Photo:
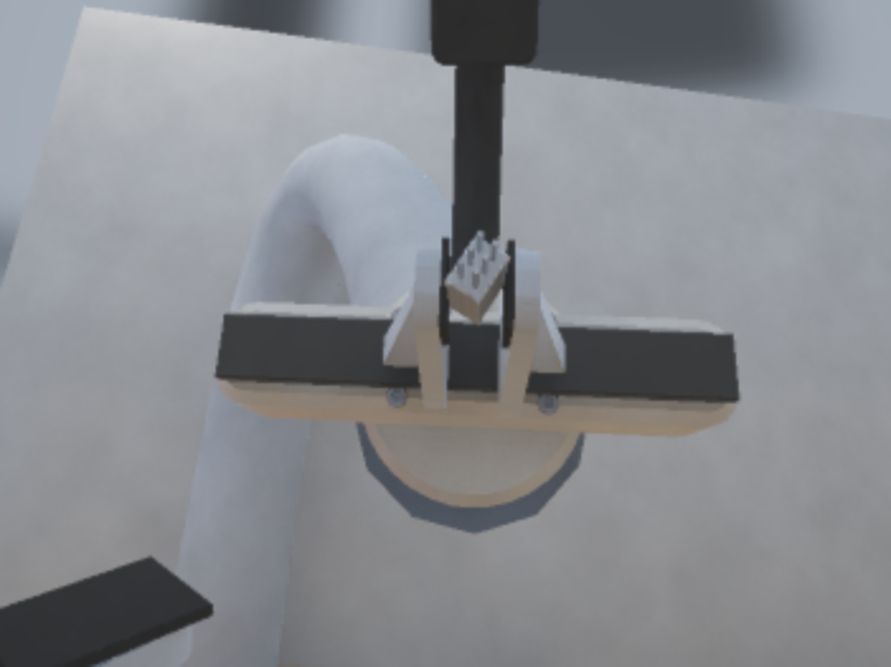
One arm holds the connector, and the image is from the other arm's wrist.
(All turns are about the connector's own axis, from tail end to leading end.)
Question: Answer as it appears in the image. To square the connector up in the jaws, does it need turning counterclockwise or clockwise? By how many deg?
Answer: 31° counterclockwise
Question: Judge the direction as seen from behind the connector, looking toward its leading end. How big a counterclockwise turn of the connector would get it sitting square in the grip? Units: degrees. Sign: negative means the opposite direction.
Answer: -31
